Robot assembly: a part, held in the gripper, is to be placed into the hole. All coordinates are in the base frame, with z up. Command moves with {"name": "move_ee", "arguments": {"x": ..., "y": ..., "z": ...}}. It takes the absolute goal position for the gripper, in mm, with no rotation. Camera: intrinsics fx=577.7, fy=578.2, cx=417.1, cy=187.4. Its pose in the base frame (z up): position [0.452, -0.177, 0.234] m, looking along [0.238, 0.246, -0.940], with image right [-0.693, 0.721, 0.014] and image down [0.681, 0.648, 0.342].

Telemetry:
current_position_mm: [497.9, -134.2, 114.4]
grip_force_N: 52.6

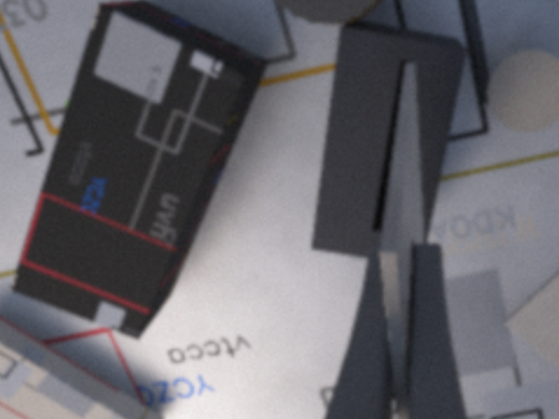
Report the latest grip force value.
52.6 N

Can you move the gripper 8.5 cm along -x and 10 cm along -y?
{"name": "move_ee", "arguments": {"x": 412.9, "y": -234.2, "z": 114.4}}
